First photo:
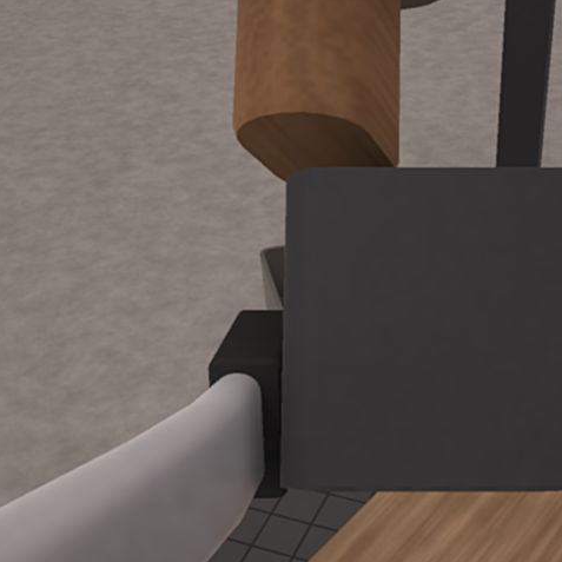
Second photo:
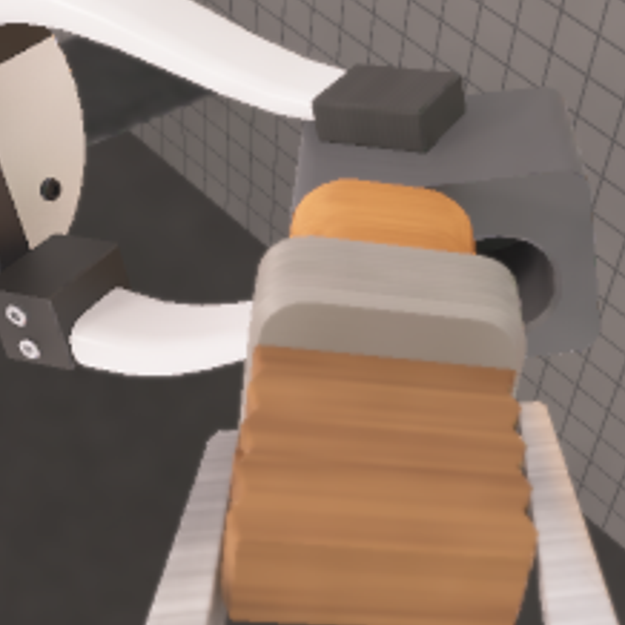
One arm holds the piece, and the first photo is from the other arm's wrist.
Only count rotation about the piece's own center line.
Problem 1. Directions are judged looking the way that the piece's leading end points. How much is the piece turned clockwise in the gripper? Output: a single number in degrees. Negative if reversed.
13

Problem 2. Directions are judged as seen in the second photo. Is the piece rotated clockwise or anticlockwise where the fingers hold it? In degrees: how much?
13° clockwise

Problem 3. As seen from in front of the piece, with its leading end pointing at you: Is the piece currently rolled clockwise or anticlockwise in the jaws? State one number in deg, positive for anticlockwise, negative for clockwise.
13
